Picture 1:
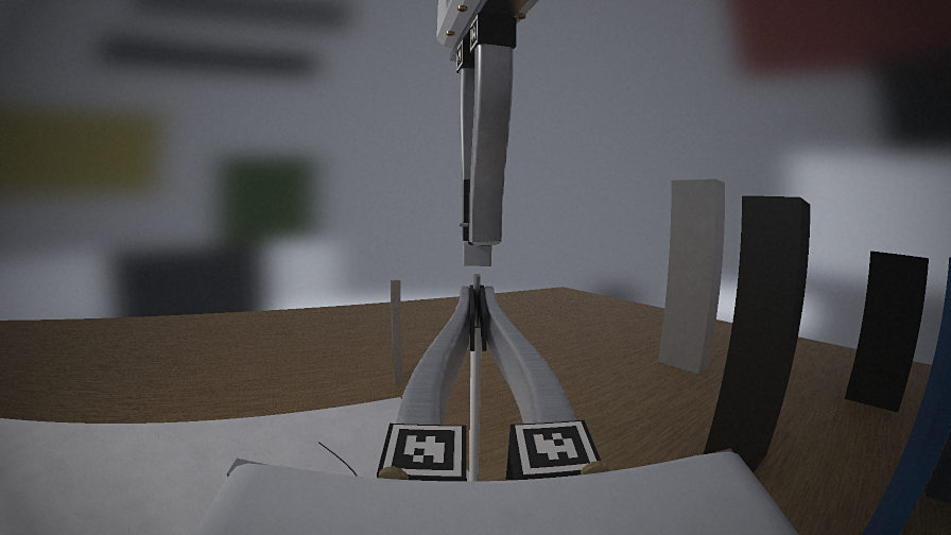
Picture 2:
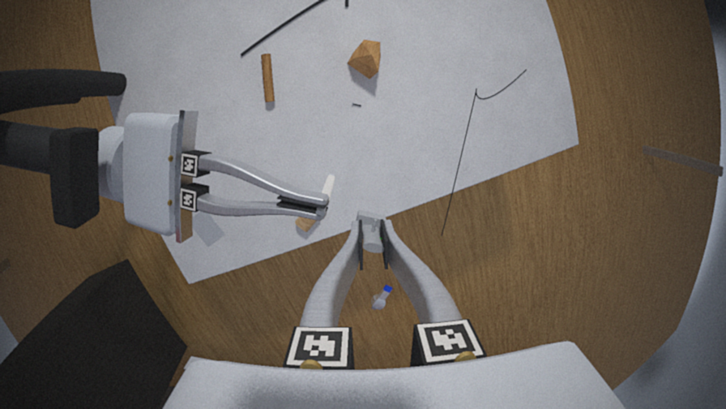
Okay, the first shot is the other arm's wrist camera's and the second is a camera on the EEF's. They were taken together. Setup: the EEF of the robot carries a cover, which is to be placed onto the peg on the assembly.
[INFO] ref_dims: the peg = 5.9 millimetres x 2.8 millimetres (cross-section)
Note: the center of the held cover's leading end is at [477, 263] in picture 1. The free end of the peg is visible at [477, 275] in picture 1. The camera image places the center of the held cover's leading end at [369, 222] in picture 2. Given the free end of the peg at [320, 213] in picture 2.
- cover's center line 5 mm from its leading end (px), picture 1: [477, 254]
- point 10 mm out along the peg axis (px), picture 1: [477, 253]
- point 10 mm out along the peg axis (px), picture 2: [318, 218]
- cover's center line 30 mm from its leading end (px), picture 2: [372, 241]
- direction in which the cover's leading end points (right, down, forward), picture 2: [-0.04, -0.28, 0.96]
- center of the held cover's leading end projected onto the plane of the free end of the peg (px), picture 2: [369, 222]
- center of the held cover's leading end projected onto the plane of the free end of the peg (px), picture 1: [477, 263]
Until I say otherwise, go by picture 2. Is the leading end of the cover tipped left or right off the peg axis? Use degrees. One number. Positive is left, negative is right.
0
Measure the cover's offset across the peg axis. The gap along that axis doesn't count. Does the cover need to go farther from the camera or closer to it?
Closer to the camera, by 5.0 mm.
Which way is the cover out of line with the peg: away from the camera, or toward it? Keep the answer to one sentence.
It is out of line away from the camera.
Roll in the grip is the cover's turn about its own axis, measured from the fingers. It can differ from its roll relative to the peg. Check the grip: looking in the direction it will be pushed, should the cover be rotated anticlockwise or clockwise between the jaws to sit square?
It should be rotated anticlockwise between the jaws.
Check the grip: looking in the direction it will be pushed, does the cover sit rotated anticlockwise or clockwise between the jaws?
It sits rotated clockwise between the jaws.
